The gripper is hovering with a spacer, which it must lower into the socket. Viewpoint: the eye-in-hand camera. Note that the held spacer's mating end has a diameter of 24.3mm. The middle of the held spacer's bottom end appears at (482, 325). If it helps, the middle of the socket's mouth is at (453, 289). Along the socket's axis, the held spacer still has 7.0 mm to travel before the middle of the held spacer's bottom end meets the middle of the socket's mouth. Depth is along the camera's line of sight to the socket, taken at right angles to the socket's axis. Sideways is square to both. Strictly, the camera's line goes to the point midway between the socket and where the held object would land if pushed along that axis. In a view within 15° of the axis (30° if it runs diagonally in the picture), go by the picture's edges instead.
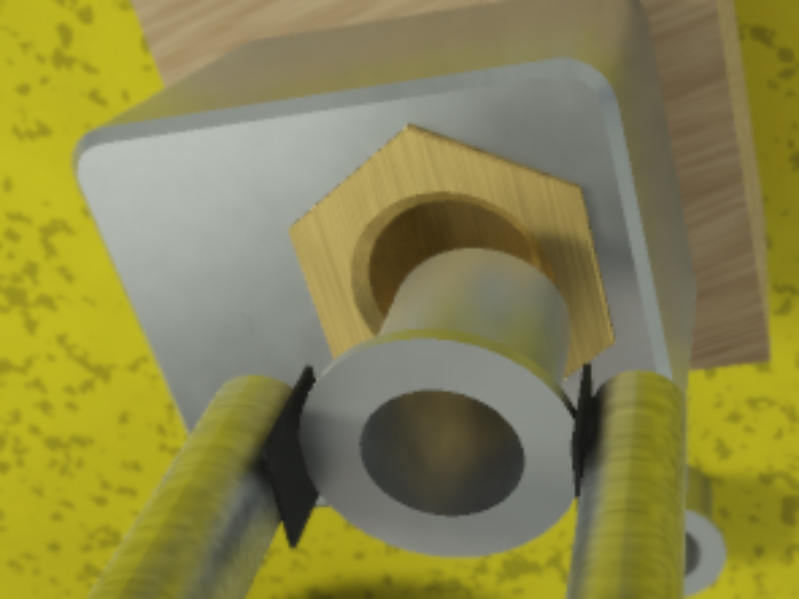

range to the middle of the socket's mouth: 16.0 cm
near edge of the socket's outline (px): (489, 216)
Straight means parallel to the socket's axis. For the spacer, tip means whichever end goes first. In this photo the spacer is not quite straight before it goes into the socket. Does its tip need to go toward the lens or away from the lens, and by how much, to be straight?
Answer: Away from the lens, 4°
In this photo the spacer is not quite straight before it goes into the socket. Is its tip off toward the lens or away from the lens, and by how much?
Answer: Toward the lens, 4°
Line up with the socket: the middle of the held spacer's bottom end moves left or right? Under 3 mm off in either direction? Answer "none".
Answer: left
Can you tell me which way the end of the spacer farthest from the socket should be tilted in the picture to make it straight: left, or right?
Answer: Left
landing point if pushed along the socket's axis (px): (493, 302)
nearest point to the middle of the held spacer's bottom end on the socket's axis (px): (441, 311)
